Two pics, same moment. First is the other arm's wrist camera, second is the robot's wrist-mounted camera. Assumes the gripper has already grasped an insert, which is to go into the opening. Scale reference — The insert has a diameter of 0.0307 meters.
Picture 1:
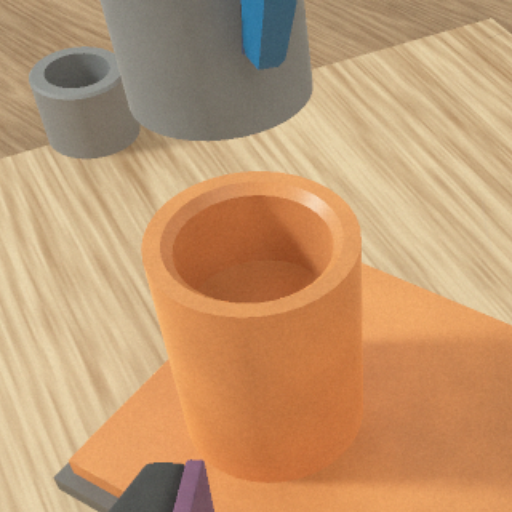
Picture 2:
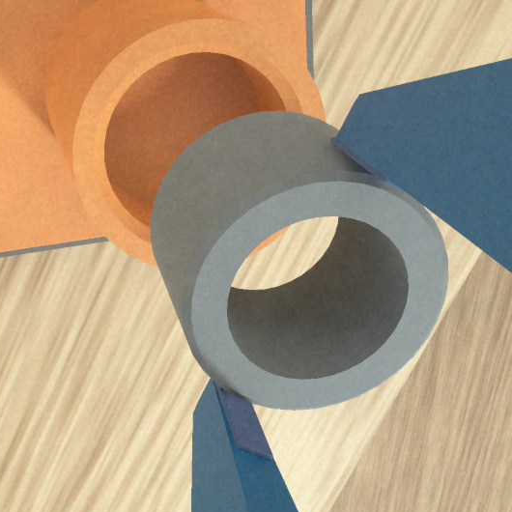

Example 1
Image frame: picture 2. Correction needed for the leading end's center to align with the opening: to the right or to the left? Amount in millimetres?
1.0 mm left
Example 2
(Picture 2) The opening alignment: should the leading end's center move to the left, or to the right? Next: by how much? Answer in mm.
1.0 mm left
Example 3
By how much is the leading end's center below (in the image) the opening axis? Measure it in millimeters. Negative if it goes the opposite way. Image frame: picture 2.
1.6
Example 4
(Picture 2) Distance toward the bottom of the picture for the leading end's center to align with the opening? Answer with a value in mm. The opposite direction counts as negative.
-1.6
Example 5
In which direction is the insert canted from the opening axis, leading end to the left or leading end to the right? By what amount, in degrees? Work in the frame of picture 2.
1° right
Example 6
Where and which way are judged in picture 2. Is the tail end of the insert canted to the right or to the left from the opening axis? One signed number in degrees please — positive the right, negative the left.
-1
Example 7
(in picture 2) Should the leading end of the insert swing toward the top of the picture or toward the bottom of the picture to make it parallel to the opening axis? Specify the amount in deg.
4° down
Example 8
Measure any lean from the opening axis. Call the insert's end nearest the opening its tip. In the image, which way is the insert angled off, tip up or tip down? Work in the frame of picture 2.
Tip up
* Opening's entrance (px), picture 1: (252, 238)
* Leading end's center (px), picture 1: (221, 91)
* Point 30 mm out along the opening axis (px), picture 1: (234, 103)
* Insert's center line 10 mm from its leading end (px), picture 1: (211, 33)
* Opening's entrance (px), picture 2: (200, 150)
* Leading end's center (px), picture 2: (262, 221)
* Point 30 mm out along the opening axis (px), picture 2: (251, 205)
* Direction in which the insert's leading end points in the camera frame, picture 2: [-0.06, -0.43, 0.90]
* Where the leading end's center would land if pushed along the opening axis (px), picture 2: (206, 159)
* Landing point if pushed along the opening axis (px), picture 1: (243, 237)
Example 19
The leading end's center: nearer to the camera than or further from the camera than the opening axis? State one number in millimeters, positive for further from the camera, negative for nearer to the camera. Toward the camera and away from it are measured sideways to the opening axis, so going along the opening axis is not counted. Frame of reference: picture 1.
0.5
